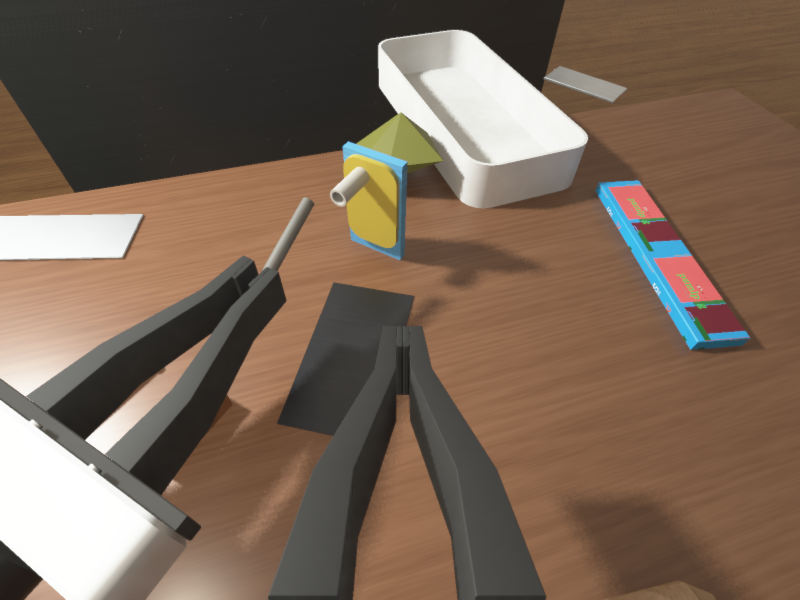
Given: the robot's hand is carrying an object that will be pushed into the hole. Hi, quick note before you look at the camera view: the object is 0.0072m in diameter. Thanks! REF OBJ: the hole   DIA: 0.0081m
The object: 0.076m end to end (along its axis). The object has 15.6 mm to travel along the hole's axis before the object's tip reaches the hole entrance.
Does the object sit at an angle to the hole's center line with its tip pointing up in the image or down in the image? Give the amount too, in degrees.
Up, 16 deg
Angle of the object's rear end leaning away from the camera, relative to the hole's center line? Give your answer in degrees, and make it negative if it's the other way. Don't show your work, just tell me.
11
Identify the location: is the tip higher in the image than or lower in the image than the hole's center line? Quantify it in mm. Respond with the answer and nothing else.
Higher, 10 mm
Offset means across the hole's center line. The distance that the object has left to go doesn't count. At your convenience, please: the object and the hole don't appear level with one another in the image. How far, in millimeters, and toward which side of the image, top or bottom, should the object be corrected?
Toward the bottom, 10 mm
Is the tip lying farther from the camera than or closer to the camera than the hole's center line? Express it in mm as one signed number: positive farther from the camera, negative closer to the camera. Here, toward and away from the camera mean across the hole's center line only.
2
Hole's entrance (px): [337, 198]
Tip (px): [308, 201]
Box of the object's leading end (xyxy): [302, 197, 314, 205]
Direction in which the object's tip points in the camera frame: [0.39, -0.87, 0.31]
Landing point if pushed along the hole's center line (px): [324, 186]
